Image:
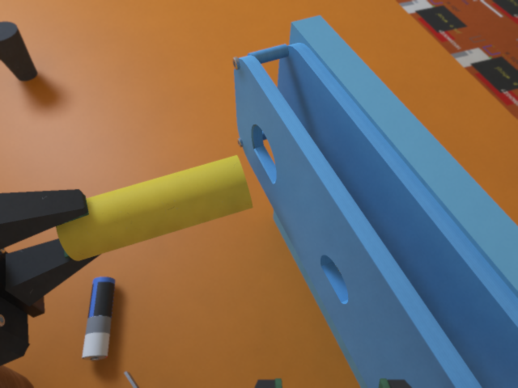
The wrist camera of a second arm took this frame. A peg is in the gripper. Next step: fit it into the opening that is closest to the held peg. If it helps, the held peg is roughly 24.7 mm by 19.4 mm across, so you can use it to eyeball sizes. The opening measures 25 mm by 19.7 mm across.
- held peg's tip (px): (244, 181)
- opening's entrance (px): (263, 154)
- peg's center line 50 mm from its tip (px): (134, 214)
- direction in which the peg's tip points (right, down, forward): [0.95, -0.29, 0.09]
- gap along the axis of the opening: 9.3 mm
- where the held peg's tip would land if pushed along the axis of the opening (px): (263, 175)
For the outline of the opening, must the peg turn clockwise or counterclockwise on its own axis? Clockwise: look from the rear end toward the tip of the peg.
clockwise
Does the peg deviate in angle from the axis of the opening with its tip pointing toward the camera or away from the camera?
toward
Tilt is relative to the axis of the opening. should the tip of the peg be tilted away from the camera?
yes
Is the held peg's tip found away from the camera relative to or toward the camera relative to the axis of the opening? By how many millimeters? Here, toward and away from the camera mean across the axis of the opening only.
away, 10.4 mm
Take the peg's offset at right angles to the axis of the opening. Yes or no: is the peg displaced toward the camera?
No
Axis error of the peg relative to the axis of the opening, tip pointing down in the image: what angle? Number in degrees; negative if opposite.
+2
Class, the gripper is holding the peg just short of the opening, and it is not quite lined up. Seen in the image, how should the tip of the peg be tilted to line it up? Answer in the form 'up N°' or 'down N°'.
up 2°
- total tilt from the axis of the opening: 8 degrees
